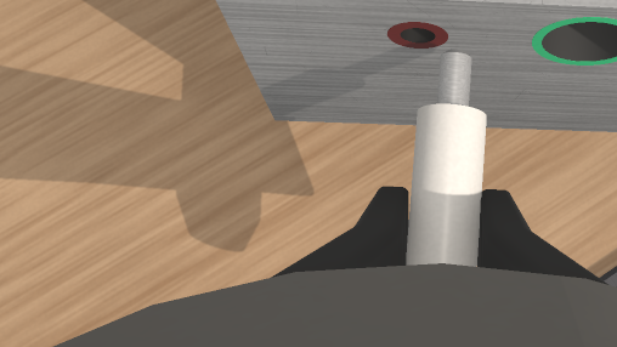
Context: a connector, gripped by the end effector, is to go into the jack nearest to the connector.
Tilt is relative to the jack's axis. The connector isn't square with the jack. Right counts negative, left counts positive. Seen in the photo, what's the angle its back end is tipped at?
3°
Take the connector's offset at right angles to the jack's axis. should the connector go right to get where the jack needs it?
no
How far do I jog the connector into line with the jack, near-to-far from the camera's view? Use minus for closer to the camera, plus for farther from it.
+0.9 mm
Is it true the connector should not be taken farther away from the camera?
No
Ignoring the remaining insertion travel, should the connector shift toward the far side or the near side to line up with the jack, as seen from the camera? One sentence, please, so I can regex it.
It should shift toward the far side.
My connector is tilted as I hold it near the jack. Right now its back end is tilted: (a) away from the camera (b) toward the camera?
a
